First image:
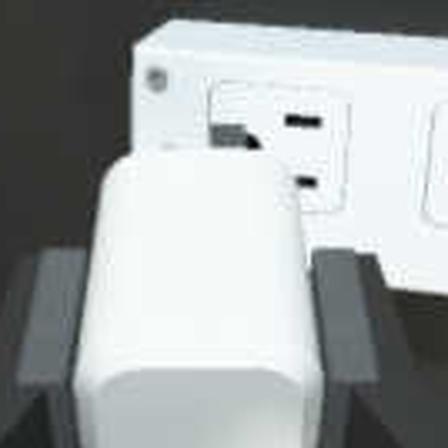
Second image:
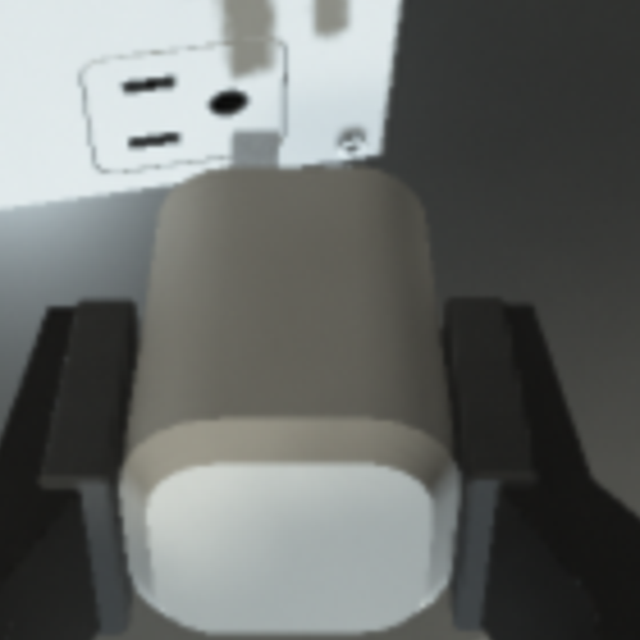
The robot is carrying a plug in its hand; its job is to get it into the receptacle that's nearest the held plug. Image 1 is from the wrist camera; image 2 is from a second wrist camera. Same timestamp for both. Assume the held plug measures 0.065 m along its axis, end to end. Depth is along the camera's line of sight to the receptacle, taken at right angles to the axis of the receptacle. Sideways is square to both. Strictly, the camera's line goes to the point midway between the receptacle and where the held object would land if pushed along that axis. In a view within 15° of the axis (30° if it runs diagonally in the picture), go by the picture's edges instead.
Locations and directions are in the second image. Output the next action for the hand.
Tilt the plug's back end 9.1° right and 19.6° away from the camera, pivoting on its leading end. Move the plug 12.6 mm left and 3.3 mm toward the camera. Then slide it straight in.

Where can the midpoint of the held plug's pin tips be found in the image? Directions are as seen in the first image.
[200, 153]

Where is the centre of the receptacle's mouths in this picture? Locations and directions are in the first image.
[275, 149]

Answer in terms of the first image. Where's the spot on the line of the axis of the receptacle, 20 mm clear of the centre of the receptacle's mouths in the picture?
[261, 181]

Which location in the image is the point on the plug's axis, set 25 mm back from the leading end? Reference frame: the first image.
[200, 239]

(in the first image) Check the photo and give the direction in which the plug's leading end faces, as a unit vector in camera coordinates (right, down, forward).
[-0.01, -0.56, 0.83]

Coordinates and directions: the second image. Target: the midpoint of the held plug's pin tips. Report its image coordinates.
[293, 171]

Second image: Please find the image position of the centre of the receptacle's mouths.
[187, 108]

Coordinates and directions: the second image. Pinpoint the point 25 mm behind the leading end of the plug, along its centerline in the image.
[292, 289]

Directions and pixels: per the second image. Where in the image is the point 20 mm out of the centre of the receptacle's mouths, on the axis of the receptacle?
[209, 222]

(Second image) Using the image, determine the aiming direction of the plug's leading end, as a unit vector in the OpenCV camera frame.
[-0.01, -0.56, 0.83]

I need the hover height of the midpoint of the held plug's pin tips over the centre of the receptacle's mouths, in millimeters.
12.4 mm

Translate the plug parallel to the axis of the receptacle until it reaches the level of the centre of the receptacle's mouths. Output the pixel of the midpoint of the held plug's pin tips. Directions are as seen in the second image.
[276, 104]

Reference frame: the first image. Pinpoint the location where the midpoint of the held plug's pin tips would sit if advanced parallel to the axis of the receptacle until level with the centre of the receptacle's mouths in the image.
[213, 135]

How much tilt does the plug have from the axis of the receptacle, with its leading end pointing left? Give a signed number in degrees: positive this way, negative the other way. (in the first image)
18.2

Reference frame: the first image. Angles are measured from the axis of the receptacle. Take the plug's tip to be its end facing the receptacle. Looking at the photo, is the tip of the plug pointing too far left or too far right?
It's pointing too far left.

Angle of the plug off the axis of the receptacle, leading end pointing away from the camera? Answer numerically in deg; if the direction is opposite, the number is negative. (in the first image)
-11.7

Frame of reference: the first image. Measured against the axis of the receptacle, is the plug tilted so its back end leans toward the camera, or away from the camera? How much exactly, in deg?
Away, 11.7°
